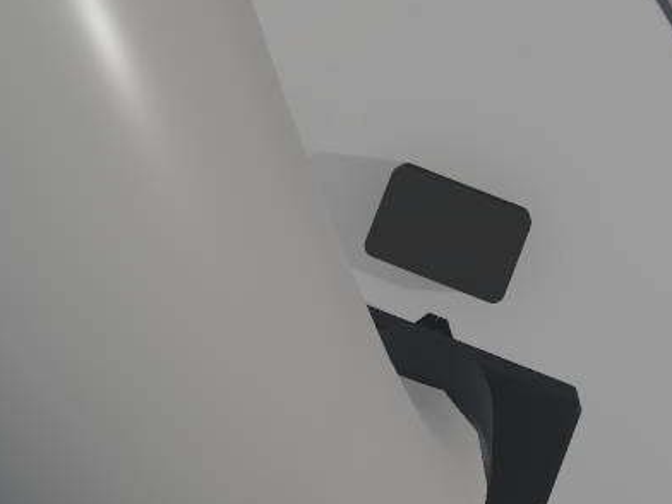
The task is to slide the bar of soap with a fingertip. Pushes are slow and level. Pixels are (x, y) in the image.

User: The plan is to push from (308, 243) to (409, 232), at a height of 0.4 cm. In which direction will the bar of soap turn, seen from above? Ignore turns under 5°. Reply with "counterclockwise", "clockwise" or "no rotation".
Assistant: no rotation
